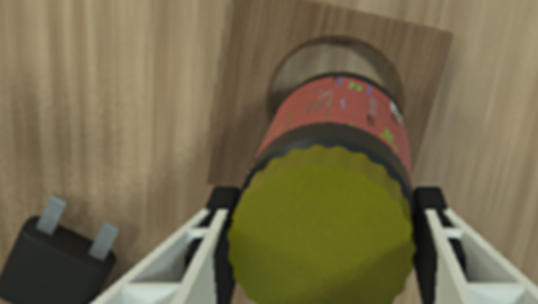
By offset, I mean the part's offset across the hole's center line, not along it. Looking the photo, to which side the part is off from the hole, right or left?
Right
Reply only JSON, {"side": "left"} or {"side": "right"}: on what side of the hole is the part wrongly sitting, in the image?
{"side": "right"}
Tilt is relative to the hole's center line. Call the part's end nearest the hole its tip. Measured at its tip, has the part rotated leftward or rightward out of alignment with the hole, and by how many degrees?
Rightward, 3°
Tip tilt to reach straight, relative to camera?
2° toward the camera.
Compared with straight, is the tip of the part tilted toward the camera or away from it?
The tip is tilted 2° away from the camera.
